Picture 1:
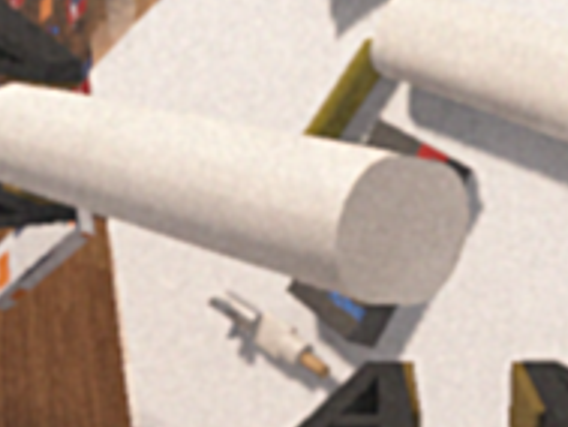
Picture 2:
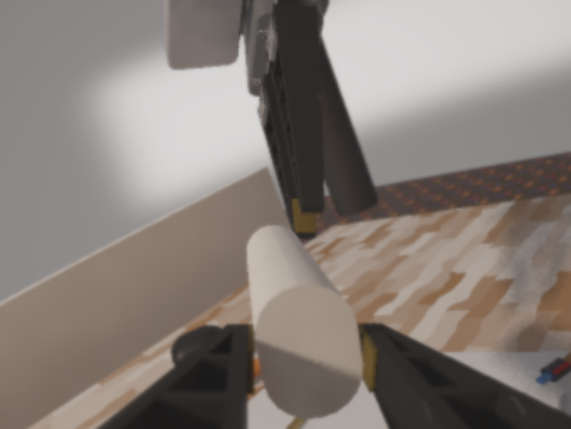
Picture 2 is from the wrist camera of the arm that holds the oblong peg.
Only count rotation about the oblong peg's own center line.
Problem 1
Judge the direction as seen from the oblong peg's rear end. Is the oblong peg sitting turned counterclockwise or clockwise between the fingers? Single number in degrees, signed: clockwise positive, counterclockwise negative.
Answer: -10.9
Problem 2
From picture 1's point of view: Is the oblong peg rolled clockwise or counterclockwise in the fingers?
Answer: Clockwise
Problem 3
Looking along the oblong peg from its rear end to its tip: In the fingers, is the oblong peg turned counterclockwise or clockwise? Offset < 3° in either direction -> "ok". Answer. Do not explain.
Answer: Counterclockwise
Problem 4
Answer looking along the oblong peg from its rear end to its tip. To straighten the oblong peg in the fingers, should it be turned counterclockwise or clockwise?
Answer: Clockwise
